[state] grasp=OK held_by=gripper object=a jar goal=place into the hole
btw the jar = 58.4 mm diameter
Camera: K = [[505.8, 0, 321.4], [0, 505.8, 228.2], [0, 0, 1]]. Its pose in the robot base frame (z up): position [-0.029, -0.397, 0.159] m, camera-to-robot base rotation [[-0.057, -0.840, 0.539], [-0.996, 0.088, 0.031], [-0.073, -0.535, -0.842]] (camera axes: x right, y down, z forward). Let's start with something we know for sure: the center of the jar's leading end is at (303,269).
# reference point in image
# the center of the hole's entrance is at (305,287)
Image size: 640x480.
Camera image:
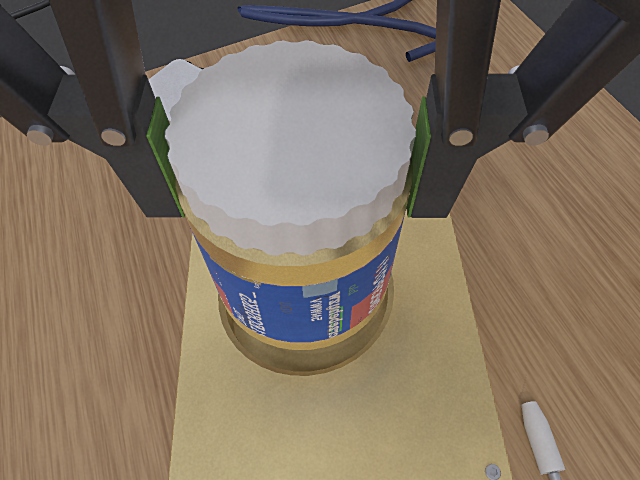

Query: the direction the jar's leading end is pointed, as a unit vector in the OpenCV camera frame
[0.01, 0.53, 0.85]
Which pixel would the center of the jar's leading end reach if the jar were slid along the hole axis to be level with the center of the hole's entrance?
(306,283)
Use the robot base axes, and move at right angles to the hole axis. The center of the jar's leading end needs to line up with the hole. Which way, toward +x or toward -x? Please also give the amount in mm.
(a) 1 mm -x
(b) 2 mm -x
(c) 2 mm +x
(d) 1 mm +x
b
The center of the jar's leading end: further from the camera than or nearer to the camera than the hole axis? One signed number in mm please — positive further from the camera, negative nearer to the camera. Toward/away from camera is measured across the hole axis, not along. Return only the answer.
1
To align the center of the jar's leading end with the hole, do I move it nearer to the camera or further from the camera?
nearer
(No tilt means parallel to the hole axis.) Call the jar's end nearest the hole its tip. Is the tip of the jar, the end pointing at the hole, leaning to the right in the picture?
No
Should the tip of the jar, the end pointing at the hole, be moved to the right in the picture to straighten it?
Yes
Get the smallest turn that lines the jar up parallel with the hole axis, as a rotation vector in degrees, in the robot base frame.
[-4, 1, 0]
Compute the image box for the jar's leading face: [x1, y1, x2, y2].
[224, 204, 382, 345]
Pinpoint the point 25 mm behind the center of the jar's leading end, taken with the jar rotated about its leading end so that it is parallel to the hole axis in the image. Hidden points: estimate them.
(294,230)
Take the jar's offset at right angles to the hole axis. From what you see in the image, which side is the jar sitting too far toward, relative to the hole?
The right
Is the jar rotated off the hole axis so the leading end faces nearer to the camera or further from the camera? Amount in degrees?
1° further
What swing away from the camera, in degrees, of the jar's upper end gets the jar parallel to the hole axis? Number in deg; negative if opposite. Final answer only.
1
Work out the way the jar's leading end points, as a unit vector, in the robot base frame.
[0.01, 0.06, -1.00]
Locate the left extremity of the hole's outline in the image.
(224,306)
